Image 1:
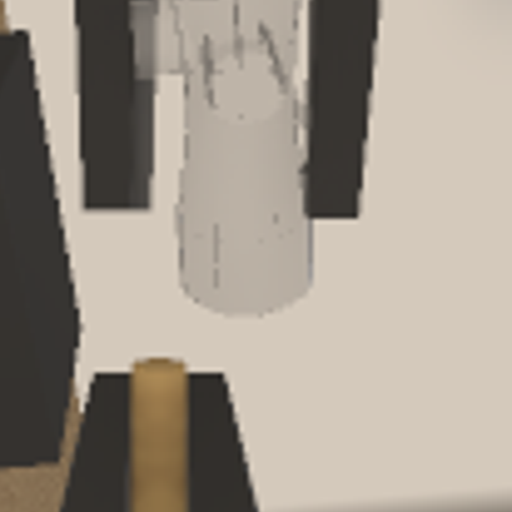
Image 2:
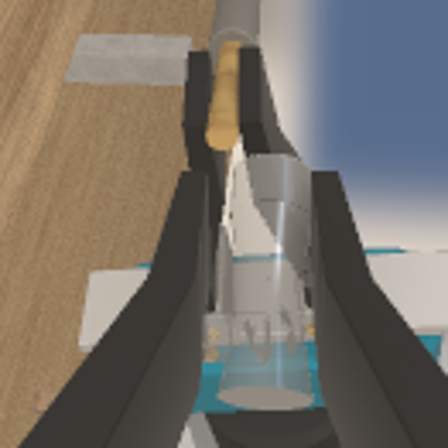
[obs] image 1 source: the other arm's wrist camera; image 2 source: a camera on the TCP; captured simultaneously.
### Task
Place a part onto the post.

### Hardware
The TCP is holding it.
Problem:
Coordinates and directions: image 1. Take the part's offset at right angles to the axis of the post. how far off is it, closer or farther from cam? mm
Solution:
closer, 2 mm
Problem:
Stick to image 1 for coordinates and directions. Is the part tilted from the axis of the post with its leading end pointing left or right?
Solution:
right
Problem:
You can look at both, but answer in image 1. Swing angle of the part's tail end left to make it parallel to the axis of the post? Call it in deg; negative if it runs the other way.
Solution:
-3
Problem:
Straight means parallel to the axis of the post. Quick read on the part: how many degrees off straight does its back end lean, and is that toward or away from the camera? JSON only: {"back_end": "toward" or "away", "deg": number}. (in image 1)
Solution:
{"back_end": "toward", "deg": 26}
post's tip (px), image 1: [159, 364]
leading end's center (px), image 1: [246, 279]
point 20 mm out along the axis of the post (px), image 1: [159, 195]
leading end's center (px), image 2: [273, 173]
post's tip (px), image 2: [222, 136]
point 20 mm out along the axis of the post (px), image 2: [214, 198]
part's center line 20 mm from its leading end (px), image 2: [269, 277]
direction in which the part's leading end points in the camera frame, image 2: [0.06, -0.80, 0.60]
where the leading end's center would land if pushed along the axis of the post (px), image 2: [273, 142]
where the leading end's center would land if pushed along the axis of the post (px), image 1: [245, 368]
